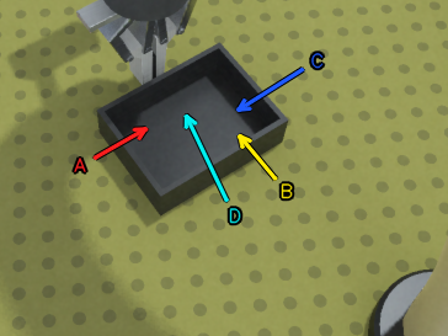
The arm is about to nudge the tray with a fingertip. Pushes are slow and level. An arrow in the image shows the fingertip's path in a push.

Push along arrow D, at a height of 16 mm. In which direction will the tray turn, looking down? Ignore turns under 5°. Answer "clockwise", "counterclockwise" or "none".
none
